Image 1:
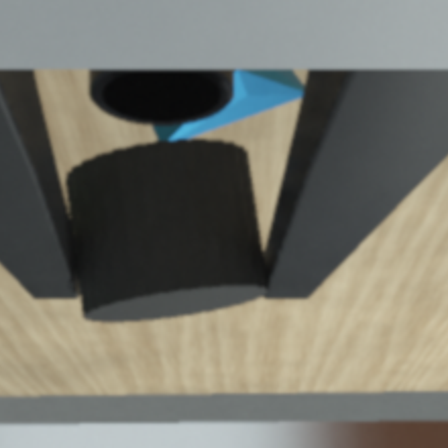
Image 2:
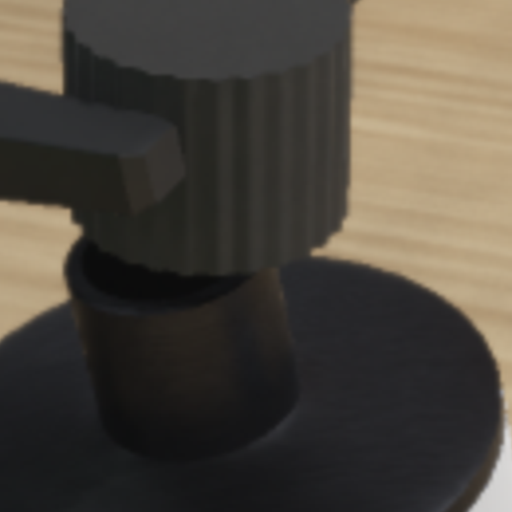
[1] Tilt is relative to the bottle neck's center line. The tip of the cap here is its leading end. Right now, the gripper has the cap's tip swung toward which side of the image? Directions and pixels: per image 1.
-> Left
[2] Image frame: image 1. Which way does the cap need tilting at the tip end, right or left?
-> Right
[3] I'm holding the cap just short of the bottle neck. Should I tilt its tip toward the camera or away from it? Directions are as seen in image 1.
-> Away from the camera.
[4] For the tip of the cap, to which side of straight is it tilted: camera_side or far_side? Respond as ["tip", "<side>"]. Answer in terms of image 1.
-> ["tip", "camera_side"]
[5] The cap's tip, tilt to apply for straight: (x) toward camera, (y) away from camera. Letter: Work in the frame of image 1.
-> y
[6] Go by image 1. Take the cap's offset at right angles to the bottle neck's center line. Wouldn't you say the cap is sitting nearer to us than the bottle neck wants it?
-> No
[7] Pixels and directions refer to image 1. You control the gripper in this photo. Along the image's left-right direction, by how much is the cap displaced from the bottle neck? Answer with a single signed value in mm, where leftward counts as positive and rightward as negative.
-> +0.7 mm
